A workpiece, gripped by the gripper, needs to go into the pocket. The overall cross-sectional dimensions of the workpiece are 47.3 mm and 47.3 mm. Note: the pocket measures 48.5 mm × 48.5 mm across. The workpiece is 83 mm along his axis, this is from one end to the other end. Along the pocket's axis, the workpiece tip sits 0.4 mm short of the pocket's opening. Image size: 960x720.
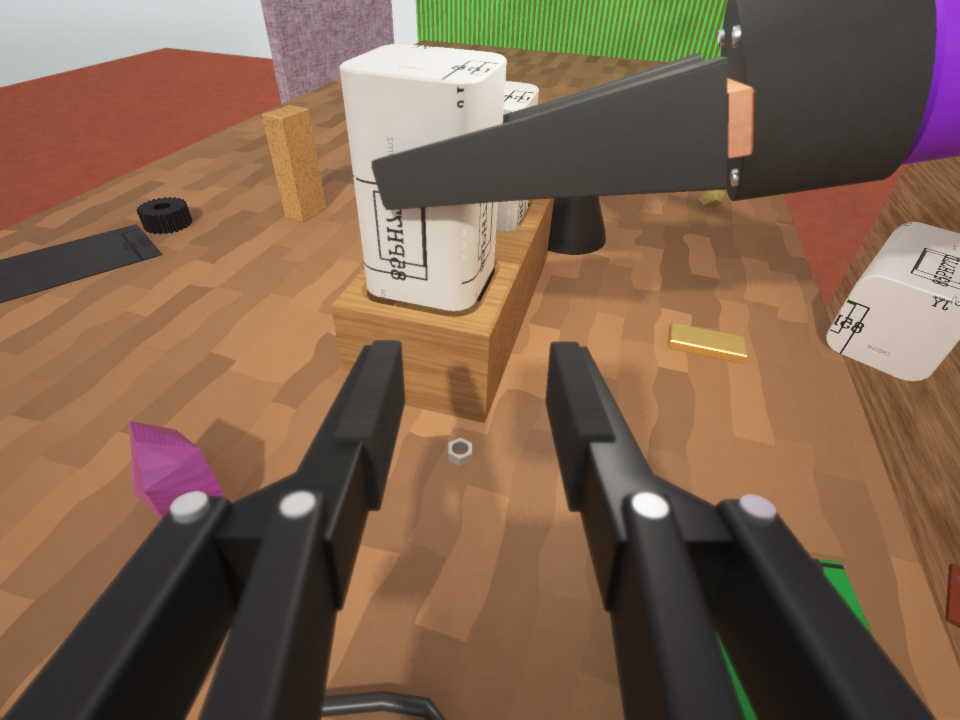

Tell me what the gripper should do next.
It's lined up and straight, so push it straight in.

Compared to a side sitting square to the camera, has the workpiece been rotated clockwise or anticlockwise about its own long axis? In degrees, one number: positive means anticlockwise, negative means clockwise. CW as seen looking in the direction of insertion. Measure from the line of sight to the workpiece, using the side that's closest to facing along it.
-20.7
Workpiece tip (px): (432, 275)
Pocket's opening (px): (433, 276)
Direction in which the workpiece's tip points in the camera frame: [-0.04, 0.76, 0.65]
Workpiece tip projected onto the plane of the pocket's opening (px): (433, 276)
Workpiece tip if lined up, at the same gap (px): (433, 275)
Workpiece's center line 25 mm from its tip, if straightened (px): (431, 222)
